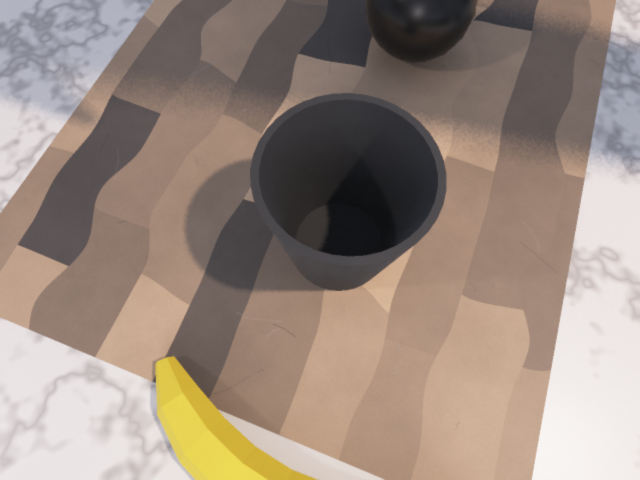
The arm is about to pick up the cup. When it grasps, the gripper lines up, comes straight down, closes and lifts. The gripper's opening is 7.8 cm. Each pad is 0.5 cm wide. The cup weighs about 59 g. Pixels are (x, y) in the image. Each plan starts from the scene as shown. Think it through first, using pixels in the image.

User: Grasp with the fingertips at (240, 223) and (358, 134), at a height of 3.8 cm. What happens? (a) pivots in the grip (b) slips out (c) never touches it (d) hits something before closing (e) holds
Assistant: Way in: clear.
The fingers overlap it by 4.2 cm from their tips.
They meet a corner or a slope.
That's too steep for friction to hold.
Answer: b

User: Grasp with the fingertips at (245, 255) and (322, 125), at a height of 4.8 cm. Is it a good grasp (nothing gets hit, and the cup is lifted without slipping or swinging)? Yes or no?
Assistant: Way in: clear.
The fingers overlap it by 3.2 cm from their tips.
They meet a corner or a slope.
That's too steep for friction to hold.
Answer: No

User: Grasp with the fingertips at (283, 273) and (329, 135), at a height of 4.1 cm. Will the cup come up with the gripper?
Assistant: Way in: clear.
The fingers overlap it by 3.9 cm from their tips.
Width at the pads: 7.0 cm
Once gripped, the pads press on it about 20° from head-on.
Weight: about 59 g
Center of mass: (342, 216), 1.8 cm horizontally from the middle of where it's gripped
The pads can hold that.
Answer: Yes.
